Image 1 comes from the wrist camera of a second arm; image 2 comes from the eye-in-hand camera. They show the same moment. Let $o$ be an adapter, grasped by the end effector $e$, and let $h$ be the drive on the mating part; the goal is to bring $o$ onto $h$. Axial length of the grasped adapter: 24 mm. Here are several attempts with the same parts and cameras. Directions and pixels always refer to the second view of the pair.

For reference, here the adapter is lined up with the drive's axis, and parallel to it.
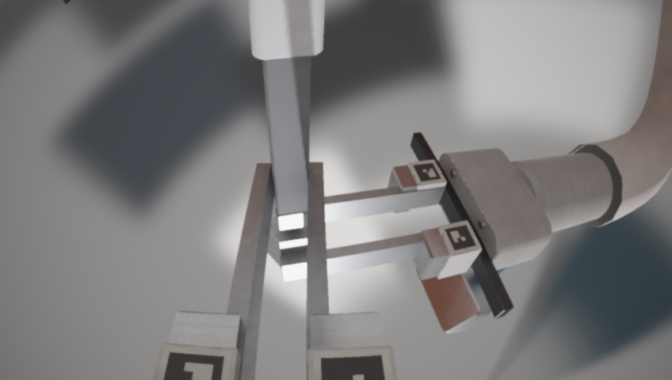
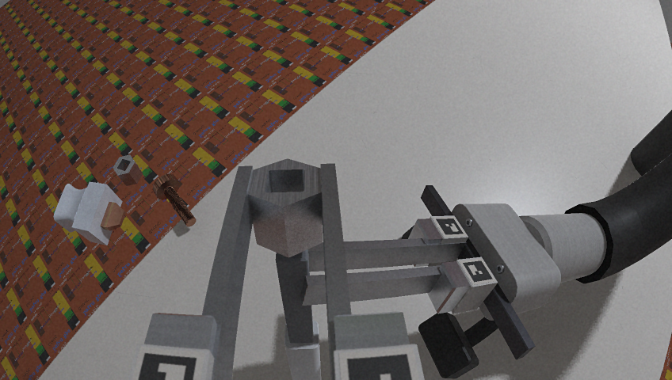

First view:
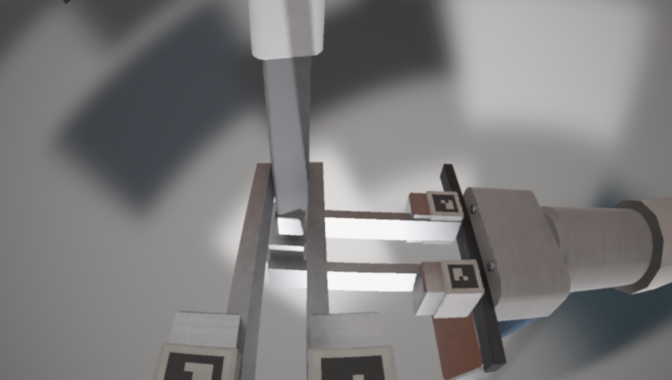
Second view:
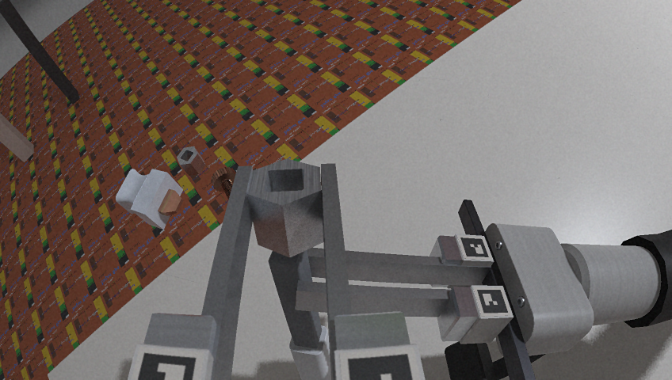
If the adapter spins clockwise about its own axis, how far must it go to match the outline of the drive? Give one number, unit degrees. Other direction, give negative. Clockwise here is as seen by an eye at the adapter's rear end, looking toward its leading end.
14

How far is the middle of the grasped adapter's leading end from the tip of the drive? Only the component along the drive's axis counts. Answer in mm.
9.5 mm

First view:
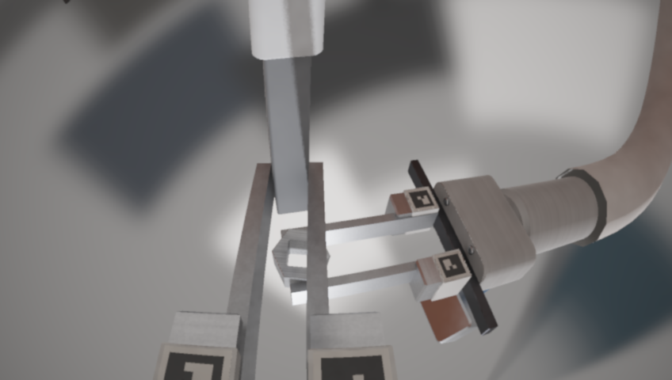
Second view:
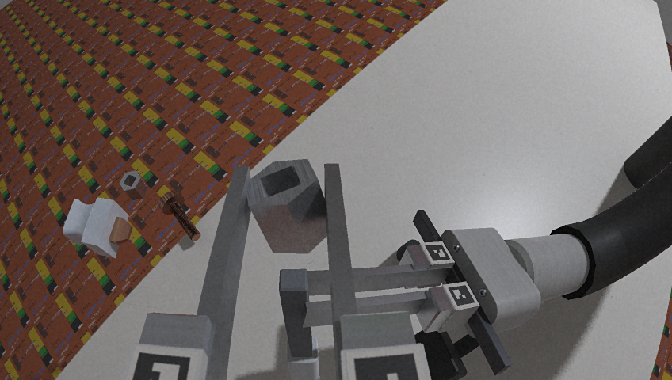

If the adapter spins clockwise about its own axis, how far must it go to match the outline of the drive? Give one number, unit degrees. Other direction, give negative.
14

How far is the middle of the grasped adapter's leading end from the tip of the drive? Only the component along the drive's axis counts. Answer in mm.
33.0 mm

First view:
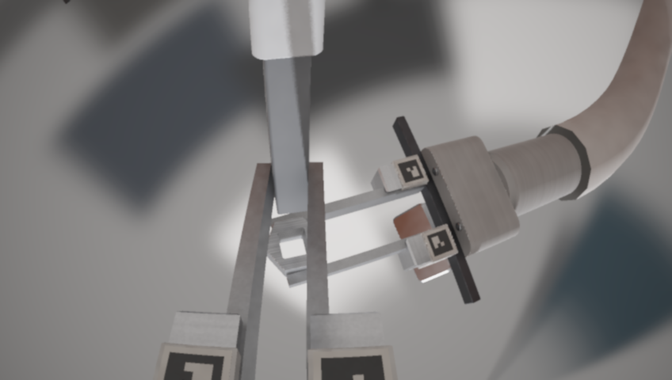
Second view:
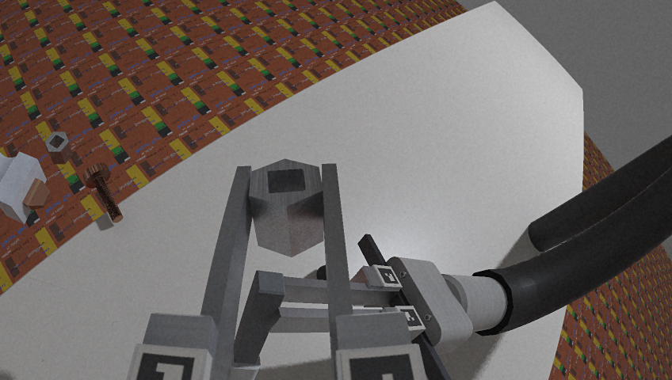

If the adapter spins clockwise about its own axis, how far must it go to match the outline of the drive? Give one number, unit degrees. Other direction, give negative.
-3

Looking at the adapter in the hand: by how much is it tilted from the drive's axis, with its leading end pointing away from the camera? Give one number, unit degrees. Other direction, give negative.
8

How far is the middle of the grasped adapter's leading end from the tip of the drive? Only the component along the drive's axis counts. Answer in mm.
30.5 mm

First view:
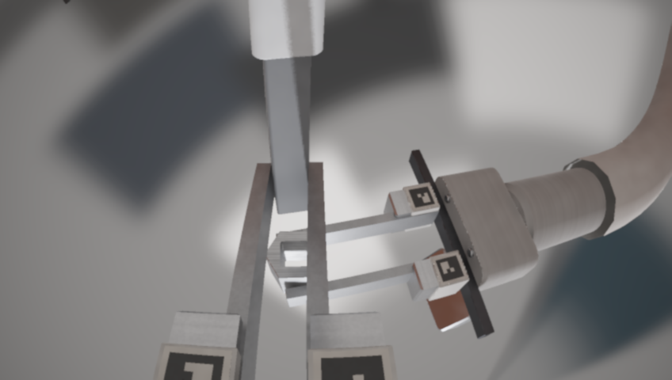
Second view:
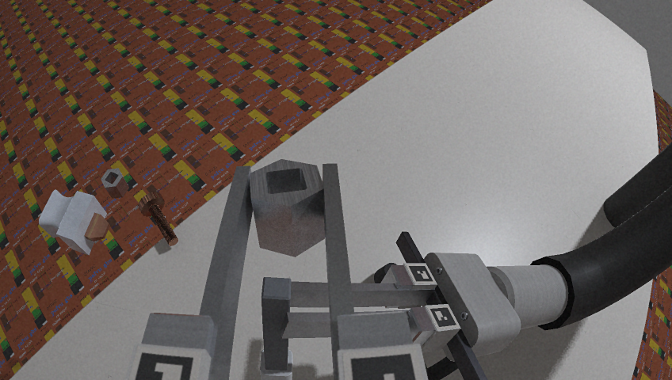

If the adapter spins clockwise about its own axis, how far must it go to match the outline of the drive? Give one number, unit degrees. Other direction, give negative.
10

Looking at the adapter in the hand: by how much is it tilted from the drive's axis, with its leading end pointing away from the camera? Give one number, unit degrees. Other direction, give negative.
3

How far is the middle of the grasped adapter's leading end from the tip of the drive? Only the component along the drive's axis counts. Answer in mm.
32.4 mm
